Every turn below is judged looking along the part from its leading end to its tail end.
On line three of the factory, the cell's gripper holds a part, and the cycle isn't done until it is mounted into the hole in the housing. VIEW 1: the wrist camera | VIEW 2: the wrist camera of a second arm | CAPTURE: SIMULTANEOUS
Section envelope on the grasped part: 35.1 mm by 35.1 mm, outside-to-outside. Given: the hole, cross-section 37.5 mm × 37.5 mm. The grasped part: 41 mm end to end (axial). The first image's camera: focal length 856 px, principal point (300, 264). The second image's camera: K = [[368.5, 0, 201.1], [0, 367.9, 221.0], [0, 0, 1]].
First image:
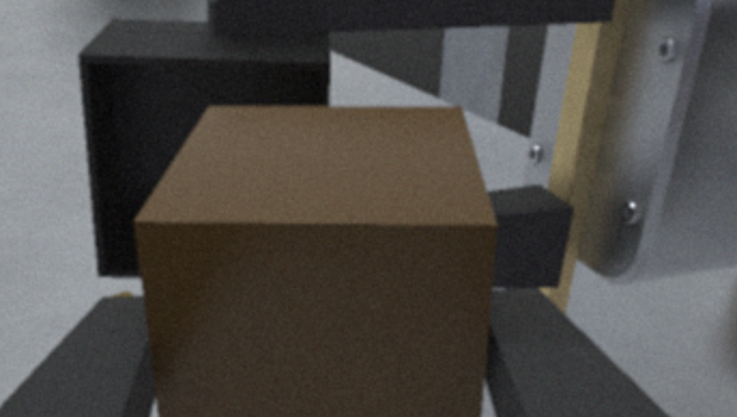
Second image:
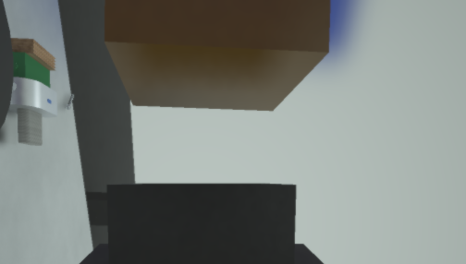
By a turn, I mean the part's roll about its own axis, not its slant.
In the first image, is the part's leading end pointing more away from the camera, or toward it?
away
